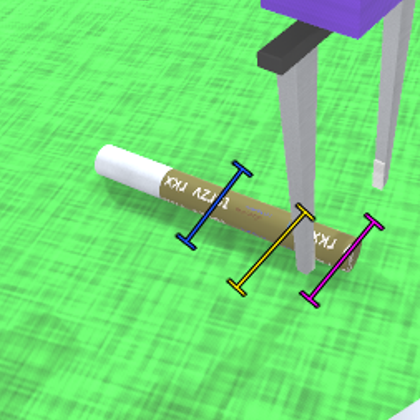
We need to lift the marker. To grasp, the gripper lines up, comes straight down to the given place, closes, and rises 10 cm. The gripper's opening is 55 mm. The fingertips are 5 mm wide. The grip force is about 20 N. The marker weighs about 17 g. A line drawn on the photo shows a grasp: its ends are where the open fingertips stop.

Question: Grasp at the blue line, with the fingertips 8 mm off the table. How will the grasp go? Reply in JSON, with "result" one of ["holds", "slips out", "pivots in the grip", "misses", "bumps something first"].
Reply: {"result": "holds"}
